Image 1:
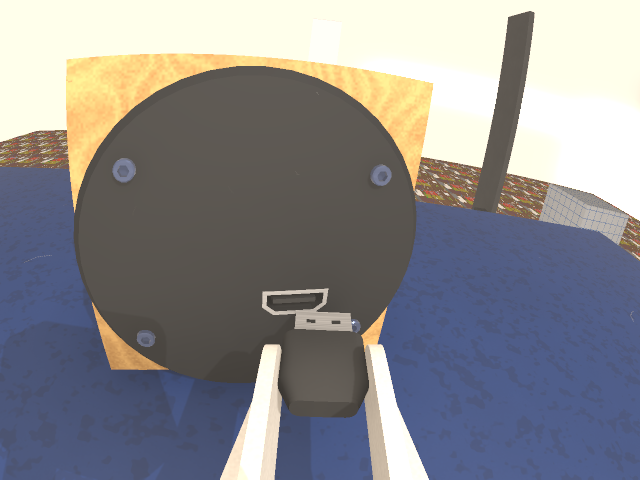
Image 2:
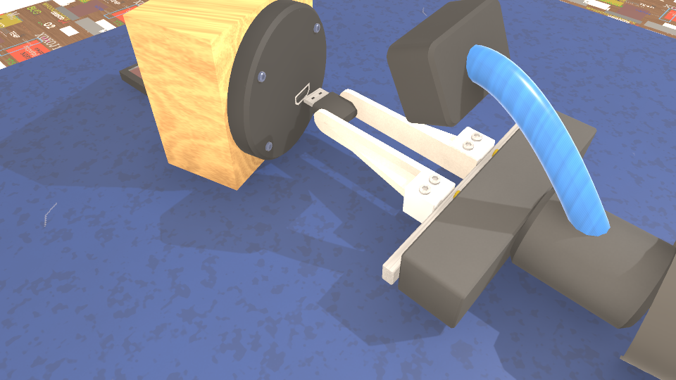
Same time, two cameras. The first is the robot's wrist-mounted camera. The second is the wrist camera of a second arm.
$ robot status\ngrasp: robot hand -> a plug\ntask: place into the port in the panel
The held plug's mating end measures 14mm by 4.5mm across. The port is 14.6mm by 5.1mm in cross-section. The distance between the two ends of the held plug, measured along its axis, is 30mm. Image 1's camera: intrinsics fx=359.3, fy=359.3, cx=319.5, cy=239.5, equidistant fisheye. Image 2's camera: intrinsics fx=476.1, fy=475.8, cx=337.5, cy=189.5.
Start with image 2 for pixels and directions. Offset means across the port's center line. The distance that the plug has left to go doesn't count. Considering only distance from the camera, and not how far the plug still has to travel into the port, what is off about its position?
It is too far from the camera

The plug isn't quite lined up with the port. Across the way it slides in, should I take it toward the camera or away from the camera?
toward

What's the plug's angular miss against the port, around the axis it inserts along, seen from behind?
3 degrees counterclockwise

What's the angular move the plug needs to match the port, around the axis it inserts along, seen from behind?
3 degrees clockwise

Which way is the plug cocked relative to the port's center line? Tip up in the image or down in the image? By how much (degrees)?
Up, 10°

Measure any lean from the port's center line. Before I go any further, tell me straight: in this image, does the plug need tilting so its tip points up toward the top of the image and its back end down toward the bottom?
No

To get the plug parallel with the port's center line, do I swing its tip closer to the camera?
Yes

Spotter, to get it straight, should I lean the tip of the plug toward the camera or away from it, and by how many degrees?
Toward the camera, 12°
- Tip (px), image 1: (322, 318)
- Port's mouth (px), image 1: (295, 302)
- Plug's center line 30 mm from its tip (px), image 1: (323, 409)
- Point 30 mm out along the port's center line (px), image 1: (329, 390)
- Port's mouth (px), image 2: (302, 95)
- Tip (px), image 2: (311, 95)
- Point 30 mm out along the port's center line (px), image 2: (349, 109)
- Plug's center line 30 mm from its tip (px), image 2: (349, 117)
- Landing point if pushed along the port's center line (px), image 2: (308, 94)
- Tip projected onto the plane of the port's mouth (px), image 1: (320, 313)
